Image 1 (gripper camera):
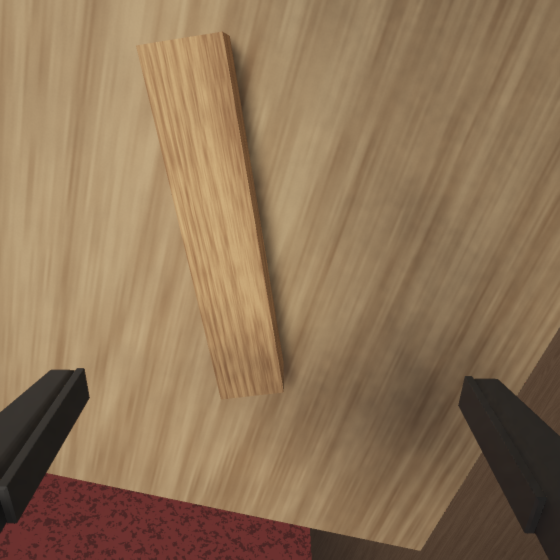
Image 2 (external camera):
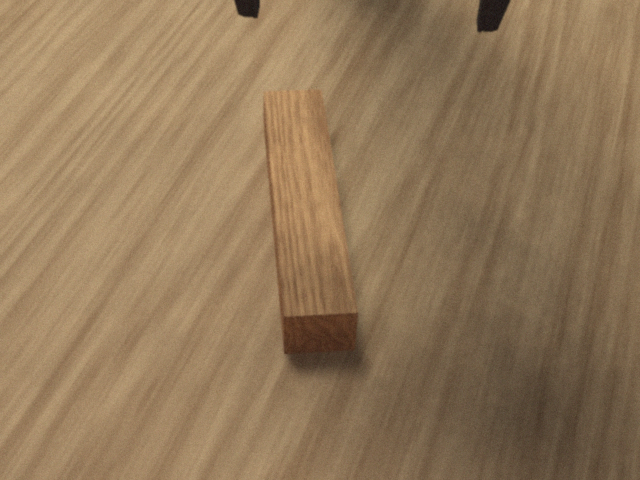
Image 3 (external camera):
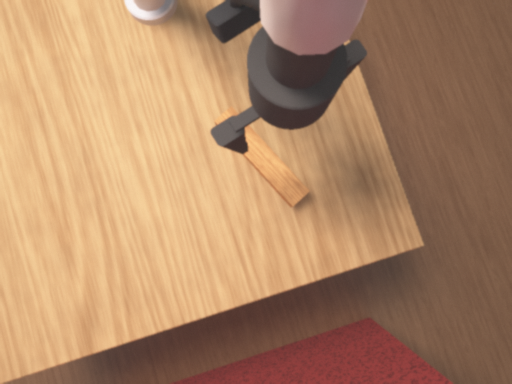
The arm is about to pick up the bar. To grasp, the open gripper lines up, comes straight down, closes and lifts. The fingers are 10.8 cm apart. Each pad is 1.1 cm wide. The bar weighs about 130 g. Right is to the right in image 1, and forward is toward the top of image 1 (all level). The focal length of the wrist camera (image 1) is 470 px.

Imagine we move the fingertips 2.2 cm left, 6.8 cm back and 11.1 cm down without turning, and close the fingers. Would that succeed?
No.

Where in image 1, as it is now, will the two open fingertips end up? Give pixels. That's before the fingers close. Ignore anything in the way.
[143, 361] and [334, 365]

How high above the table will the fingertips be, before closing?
3.5 cm

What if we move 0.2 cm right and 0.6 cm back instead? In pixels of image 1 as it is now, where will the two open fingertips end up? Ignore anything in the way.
[99, 398] and [465, 406]

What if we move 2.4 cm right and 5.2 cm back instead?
[184, 510] and [506, 516]

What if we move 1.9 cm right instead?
[154, 382] and [527, 390]
